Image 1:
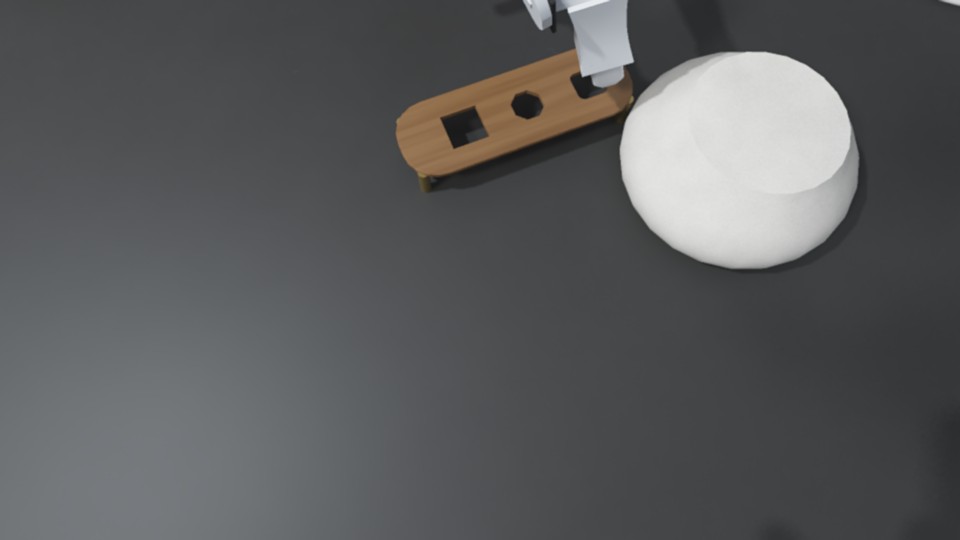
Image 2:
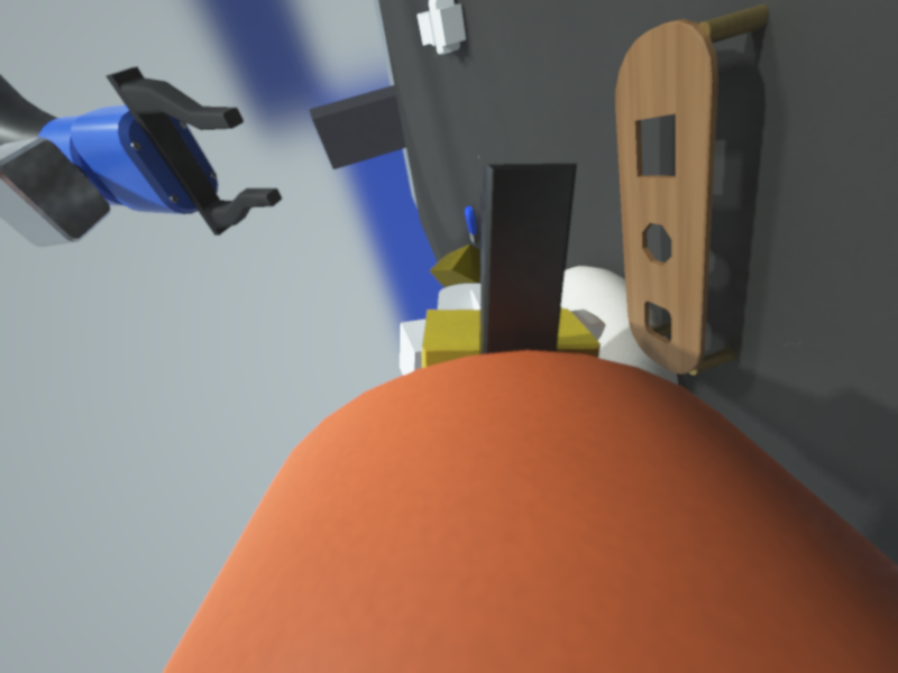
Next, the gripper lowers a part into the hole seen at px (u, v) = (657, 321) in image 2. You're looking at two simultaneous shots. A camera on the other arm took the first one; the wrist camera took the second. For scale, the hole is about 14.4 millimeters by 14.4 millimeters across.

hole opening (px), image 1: (588, 83)
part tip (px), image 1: (607, 78)
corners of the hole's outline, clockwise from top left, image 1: (567, 75), (596, 65), (609, 90), (580, 101)
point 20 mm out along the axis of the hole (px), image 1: (597, 54)
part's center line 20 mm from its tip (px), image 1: (602, 47)
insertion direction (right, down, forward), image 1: [-0.01, 0.30, 0.95]
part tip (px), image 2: (597, 326)
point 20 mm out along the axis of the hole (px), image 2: (609, 339)
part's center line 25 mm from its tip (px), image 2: (545, 335)
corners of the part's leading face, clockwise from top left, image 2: (595, 313), (606, 324), (600, 338), (589, 328)
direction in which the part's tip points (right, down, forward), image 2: [0.93, -0.15, 0.33]
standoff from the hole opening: 17.7 mm
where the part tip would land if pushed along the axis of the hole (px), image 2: (637, 311)
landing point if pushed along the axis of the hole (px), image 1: (599, 103)
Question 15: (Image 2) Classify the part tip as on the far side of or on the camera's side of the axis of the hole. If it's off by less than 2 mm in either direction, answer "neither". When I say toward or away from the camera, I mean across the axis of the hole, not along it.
far side
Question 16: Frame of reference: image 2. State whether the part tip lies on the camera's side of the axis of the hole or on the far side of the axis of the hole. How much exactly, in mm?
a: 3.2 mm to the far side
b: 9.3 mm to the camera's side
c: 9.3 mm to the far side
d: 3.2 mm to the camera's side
c
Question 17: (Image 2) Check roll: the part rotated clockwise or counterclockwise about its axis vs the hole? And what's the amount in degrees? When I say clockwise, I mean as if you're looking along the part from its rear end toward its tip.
15.2° clockwise
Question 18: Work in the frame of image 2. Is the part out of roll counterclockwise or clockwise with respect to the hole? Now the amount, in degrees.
15.2° clockwise
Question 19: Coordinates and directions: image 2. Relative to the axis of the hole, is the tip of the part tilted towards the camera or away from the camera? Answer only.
away
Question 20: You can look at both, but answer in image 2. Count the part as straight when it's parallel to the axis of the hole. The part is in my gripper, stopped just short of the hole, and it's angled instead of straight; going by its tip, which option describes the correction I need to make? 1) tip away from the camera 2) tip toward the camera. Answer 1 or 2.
2
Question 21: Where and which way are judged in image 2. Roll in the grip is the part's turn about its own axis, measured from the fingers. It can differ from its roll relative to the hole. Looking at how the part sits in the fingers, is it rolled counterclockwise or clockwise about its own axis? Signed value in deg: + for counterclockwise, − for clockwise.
-15.3
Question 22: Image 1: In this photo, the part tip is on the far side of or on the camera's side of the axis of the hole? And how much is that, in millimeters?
8.5 mm to the camera's side
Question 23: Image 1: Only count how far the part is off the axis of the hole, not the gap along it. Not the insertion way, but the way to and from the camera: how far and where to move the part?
8.5 mm farther from the camera
